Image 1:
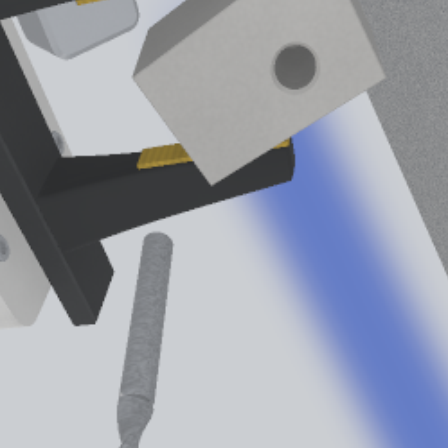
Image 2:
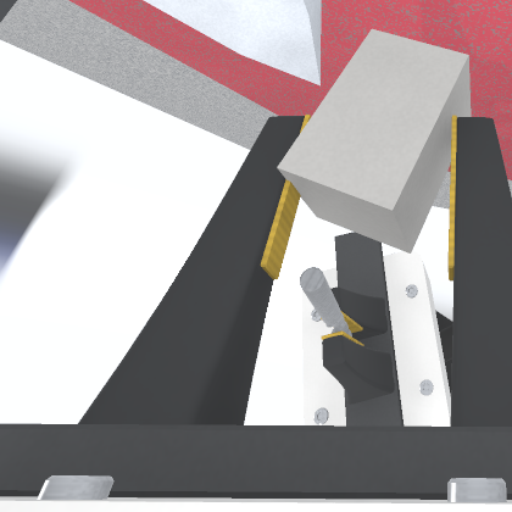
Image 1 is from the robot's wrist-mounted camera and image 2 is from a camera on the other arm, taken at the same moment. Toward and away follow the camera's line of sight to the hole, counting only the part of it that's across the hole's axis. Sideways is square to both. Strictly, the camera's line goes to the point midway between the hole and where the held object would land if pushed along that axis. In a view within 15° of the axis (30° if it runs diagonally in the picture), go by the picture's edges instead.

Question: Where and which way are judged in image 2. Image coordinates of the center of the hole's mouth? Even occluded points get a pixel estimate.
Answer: (402, 141)

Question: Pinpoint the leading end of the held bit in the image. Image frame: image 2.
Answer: (311, 278)

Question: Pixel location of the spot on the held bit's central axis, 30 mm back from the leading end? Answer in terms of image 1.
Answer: (138, 384)

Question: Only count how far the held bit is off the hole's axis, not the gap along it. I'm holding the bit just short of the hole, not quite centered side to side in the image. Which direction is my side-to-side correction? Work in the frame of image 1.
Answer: Rightward.

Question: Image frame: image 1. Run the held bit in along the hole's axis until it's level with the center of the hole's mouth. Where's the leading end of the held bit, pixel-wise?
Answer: (164, 209)

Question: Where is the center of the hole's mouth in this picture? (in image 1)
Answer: (295, 69)

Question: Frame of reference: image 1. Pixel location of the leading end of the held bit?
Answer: (158, 241)

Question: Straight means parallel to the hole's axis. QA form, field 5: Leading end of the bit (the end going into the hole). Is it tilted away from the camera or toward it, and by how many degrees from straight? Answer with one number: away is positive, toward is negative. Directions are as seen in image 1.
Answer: -8.0°

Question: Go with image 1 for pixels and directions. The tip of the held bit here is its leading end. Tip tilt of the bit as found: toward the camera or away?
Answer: As found, the tip is tilted 8.0° toward the camera.

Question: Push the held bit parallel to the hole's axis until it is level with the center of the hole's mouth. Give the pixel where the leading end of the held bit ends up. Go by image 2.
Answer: (294, 264)

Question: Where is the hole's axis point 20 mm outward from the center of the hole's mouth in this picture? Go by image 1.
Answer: (300, 127)

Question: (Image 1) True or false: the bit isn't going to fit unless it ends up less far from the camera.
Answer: True

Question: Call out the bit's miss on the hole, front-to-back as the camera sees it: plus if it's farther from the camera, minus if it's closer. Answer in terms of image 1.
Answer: +25.7 mm

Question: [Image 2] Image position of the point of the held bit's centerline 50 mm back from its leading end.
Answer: (338, 327)

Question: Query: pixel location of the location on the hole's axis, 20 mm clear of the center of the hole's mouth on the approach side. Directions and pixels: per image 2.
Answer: (413, 180)
